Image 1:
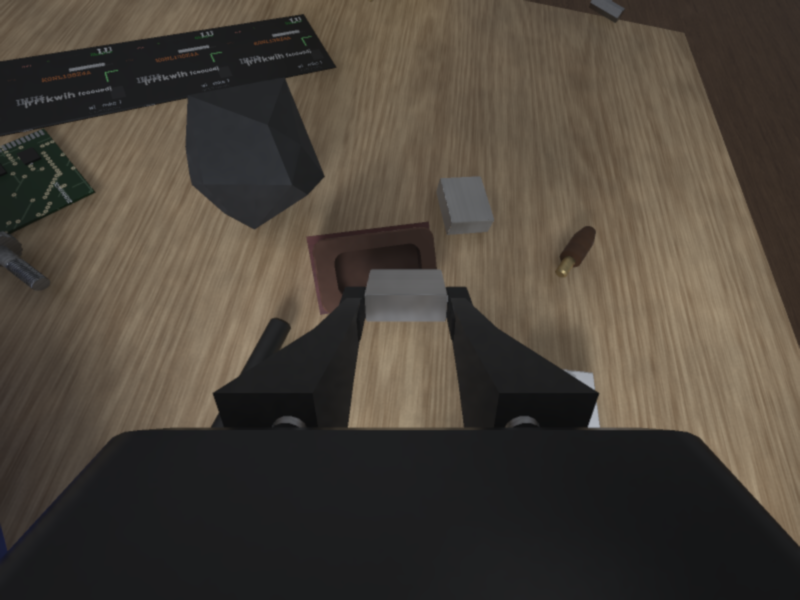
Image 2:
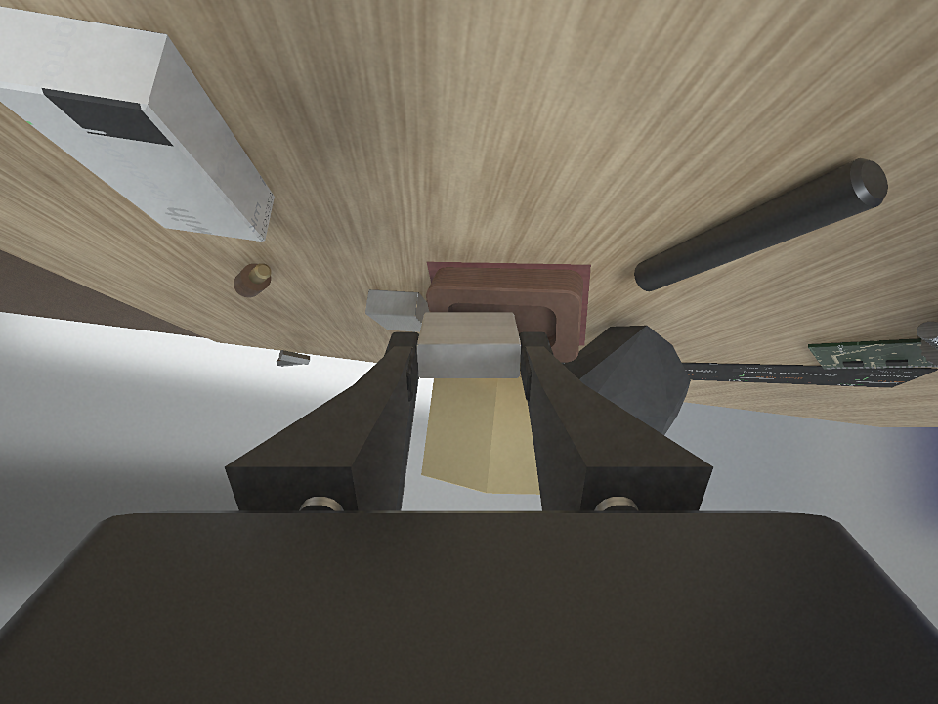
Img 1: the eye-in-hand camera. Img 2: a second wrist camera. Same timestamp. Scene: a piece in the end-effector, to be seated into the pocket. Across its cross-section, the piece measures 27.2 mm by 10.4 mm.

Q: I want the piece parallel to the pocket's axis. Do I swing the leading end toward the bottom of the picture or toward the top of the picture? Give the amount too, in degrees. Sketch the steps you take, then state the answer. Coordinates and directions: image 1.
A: Leading end at [405, 281]
20 mm back along its center line: [405, 306]
If it were straight, that would be at [419, 289]
The difference has a component of 17.1 px toward the bottom of the picture
At about 2.95 px/mm, that's 17.1 / 2.95 = 5.8 mm
Its back end leans asin(5.8 / 20) = 17° that way, so its leading end points toward the top of the picture
Final answer: down, 17°
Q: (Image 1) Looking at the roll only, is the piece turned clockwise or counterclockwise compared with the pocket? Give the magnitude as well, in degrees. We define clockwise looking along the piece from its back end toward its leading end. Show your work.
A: Across its leading end, its midline runs from [370, 281] to [441, 281]
Matched to the pocket, that would run from [370, 284] to [441, 278]
So it's rolled about 5° clockwise
Final answer: clockwise, 5°
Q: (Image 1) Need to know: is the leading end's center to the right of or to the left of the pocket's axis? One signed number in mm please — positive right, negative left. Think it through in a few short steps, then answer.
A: Leading end at [405, 281], pocket at [380, 270]
Gap along the axis ≈ 7.2 mm
Pushed straight in, it lands at [402, 279]
Its miss has a component of 22.0 px right
Scale that way ≈ 2.45 px/mm
Offset = 22.0 / 2.45 = 9.0 mm
Final answer: 9.0
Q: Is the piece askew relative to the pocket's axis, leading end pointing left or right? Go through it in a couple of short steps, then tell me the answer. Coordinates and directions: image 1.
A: Leading end at [405, 281]
20 mm back along its center line: [405, 306]
If it were straight, that would be at [419, 289]
The difference has a component of 12.3 px left
At about 2.92 px/mm, that's 12.3 / 2.92 = 4.2 mm
Its back end leans asin(4.2 / 20) = 12° that way, so its leading end points right
Final answer: right
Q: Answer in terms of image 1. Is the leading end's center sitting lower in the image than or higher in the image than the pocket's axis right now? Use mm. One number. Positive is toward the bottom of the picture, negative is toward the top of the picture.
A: 3.9
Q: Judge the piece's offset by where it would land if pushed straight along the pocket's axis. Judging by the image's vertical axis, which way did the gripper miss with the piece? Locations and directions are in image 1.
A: Down
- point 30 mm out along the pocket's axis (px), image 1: [394, 279]
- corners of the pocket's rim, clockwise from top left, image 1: [332, 253], [419, 242], [424, 285], [339, 299]
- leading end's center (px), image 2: [468, 328]
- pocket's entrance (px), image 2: [501, 326]
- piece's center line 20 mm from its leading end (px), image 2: [468, 359]
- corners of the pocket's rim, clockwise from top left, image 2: [445, 302], [556, 306], [555, 350], [453, 343]
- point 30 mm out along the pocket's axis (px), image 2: [482, 397]
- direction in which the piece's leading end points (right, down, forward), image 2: [0.00, -0.47, 0.88]
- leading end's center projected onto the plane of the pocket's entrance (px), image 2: [473, 313]
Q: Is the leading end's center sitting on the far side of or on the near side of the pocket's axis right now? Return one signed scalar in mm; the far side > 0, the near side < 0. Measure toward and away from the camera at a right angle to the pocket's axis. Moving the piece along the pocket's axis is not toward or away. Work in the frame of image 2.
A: -2.2
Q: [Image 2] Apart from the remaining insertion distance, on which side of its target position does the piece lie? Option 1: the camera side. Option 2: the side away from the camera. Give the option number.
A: 1
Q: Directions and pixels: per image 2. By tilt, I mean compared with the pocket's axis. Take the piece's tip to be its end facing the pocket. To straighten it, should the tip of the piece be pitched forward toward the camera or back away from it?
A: The tip should be pitched forward toward the camera.
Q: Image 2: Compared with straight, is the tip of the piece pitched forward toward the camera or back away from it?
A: The tip is pitched back away from the camera.
